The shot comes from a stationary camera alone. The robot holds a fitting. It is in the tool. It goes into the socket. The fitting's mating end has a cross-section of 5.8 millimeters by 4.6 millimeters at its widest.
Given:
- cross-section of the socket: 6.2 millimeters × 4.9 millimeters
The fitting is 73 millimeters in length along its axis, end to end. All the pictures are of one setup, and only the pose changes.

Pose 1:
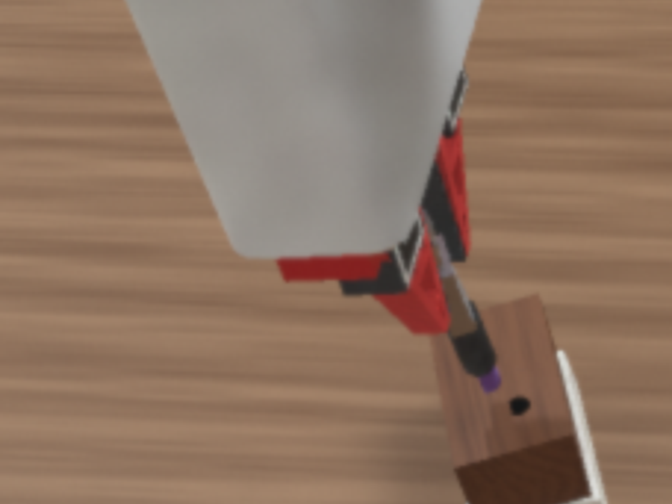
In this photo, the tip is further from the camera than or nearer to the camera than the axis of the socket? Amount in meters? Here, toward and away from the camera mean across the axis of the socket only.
0.003 m further
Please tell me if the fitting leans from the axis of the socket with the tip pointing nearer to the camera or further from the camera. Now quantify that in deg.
21° further
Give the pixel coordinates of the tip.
(488, 381)
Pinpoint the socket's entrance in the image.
(517, 406)

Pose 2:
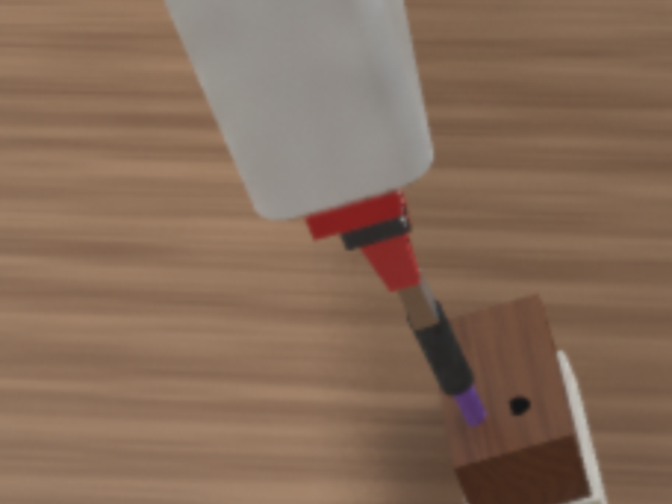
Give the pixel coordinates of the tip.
(474, 417)
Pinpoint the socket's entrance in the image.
(517, 406)

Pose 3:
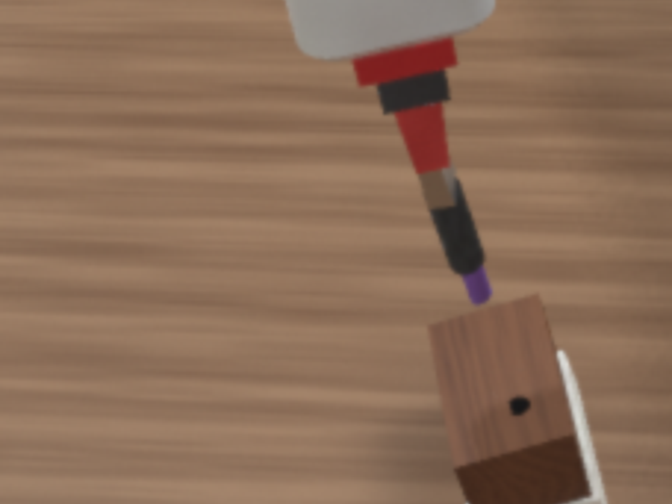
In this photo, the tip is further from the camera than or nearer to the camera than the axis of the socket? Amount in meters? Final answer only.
0.006 m further
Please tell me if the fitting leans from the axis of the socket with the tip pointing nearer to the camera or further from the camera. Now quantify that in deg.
9° further
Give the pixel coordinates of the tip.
(479, 294)
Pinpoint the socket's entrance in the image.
(517, 406)

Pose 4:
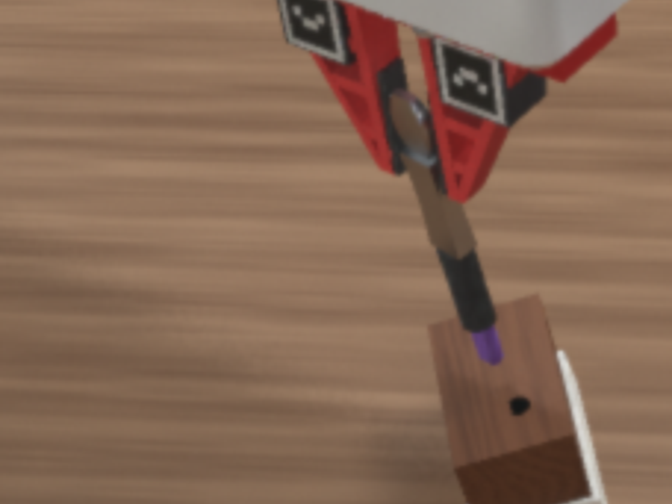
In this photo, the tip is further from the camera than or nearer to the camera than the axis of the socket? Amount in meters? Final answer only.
0.008 m further
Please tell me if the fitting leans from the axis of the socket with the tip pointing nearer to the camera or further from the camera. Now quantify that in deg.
0°
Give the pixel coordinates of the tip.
(491, 358)
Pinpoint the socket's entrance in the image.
(517, 406)

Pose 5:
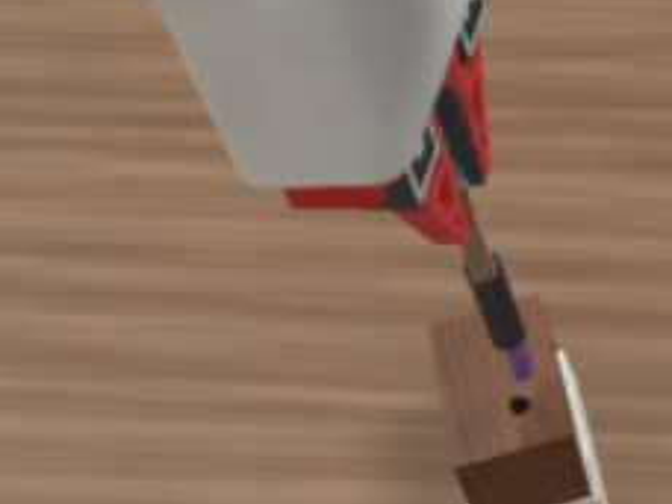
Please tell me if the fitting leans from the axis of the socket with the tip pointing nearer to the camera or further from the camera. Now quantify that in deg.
3° further
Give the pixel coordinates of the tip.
(521, 371)
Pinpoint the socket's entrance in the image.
(517, 406)

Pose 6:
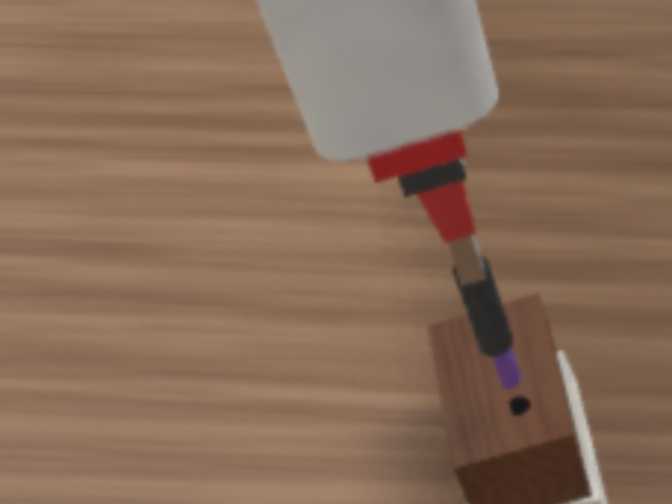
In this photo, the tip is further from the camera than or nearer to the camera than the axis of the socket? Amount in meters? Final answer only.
0.000 m
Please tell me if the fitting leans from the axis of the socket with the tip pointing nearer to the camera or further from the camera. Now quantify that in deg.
0°
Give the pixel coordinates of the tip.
(509, 380)
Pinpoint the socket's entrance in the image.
(517, 406)

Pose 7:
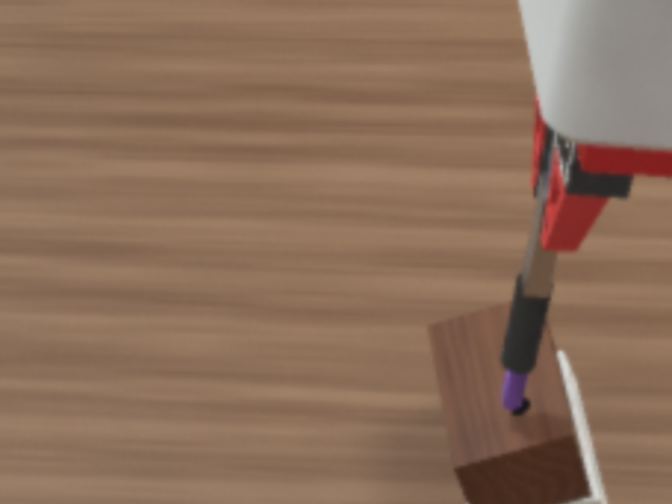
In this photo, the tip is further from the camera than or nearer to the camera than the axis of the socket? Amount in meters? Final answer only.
0.003 m nearer
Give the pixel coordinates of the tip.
(509, 401)
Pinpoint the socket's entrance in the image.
(517, 406)

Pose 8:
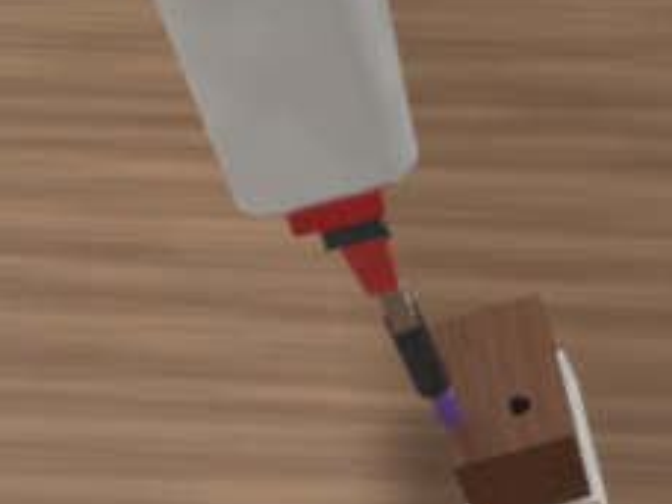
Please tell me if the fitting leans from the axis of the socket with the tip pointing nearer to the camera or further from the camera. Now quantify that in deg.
1° further
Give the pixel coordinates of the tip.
(449, 419)
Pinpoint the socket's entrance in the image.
(517, 406)
